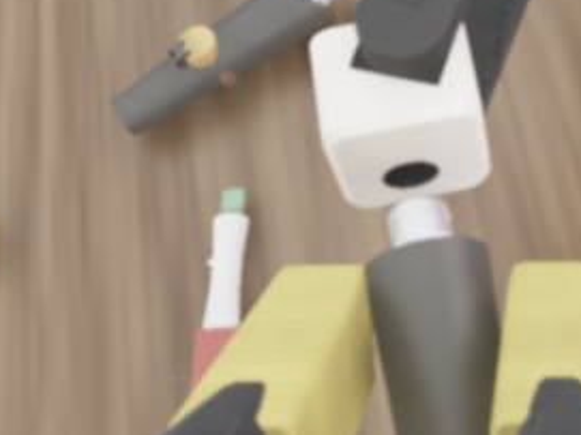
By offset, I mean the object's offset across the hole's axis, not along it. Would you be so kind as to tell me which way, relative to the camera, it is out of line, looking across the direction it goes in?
Toward the camera
